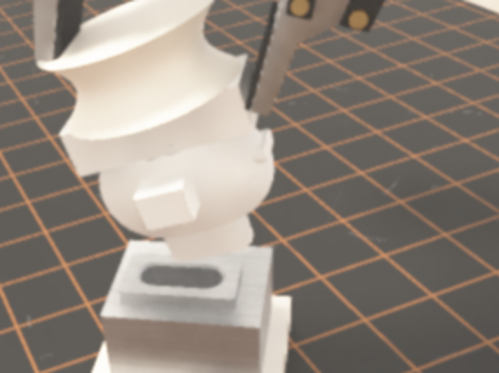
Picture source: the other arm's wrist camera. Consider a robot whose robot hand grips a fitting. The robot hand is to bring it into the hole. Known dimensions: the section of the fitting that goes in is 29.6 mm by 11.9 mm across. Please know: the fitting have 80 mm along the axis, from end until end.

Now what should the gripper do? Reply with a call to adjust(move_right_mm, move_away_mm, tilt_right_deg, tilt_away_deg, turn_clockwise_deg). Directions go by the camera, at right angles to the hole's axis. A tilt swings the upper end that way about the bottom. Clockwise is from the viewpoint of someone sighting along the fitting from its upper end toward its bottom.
adjust(-11.6, 6.6, 16, -4, 0)

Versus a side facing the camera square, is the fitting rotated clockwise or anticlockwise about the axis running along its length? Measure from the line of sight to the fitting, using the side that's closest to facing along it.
Clockwise

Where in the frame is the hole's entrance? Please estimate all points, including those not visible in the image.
x=181, y=274

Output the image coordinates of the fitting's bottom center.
x=212, y=247

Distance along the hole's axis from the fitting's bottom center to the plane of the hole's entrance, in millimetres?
15.9 mm

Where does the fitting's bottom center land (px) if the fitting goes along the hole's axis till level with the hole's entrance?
x=214, y=283

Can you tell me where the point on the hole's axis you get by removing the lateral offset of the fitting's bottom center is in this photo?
x=178, y=238

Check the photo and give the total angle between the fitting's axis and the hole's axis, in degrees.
17°
